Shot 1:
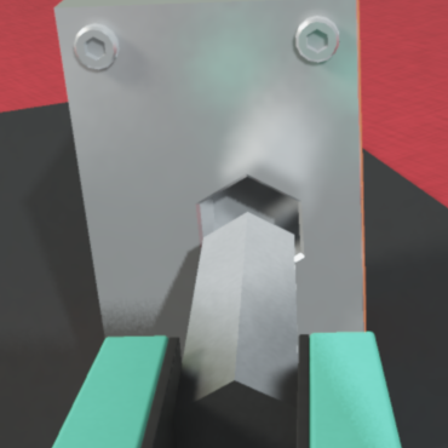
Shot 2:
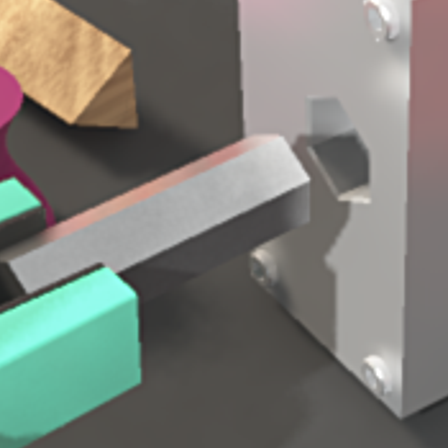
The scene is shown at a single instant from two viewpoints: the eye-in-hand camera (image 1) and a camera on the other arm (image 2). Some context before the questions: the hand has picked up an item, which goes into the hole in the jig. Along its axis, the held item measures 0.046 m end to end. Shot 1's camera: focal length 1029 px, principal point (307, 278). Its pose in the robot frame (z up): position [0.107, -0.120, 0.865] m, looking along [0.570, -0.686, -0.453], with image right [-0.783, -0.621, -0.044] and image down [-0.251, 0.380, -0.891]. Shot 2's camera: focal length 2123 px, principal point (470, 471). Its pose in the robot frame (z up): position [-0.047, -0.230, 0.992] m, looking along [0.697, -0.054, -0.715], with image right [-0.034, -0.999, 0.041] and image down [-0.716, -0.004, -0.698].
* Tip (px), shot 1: (250, 260)
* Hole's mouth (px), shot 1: (250, 230)
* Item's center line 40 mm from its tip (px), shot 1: (240, 410)
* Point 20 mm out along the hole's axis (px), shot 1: (237, 290)
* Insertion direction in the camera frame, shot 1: [0.04, -0.45, 0.89]
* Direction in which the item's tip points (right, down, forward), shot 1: [-0.02, -0.43, 0.90]
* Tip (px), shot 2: (281, 178)
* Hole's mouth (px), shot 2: (337, 149)
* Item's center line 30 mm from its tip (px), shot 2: (111, 258)
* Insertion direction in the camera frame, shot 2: [0.79, -0.42, 0.45]
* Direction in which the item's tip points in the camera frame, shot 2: [0.74, -0.44, 0.50]
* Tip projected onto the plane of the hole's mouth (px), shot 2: (340, 152)
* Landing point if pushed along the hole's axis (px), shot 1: (256, 230)
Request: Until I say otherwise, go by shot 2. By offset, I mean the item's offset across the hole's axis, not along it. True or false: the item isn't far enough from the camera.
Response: True
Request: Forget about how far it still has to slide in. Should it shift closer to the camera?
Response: No
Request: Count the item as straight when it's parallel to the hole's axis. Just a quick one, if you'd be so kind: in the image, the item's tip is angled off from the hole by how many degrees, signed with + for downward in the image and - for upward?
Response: -2°
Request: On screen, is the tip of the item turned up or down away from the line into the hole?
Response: up
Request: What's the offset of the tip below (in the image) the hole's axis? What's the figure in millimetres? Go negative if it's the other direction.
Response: +0.6
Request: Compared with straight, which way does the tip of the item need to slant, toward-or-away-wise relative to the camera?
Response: Toward the camera
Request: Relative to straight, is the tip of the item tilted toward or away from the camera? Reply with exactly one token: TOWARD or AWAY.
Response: AWAY
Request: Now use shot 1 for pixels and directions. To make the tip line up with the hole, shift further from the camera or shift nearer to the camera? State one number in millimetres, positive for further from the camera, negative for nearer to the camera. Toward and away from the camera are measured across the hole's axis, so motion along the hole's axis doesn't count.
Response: +0.2
